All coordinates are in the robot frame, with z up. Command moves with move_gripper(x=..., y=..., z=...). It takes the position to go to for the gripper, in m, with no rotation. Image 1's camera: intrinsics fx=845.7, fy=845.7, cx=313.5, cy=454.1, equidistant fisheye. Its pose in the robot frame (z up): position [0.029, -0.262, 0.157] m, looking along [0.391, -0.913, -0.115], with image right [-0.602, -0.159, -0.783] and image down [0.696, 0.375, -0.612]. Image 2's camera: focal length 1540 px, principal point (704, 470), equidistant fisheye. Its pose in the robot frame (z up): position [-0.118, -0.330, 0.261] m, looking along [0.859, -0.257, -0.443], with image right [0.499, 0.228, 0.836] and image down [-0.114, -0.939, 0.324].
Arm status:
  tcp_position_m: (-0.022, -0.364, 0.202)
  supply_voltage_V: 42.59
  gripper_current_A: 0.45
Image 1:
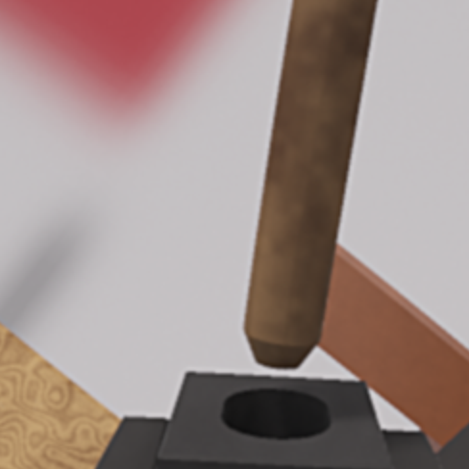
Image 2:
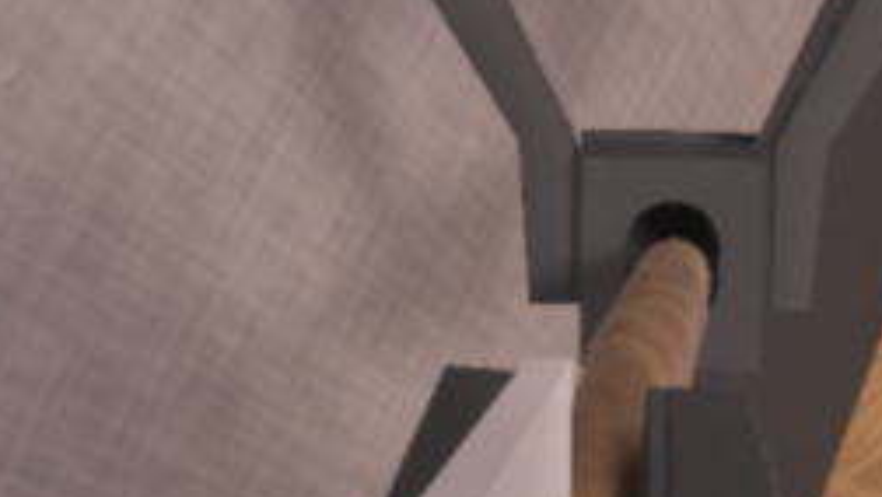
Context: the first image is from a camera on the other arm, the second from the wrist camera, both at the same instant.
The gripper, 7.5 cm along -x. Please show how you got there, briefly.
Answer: Now at (-0.022, -0.364, 0.202)
Move by (-0.075, 0.000, 0.000)
x: -0.022 - 0.075 = -0.097
y: -0.364 + 0.000 = -0.364
z: 0.202 + 0.000 = 0.202
Answer: move_gripper(x=-0.097, y=-0.364, z=0.202)

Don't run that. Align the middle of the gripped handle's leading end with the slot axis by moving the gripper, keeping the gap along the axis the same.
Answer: move_gripper(x=-0.022, y=-0.362, z=0.201)
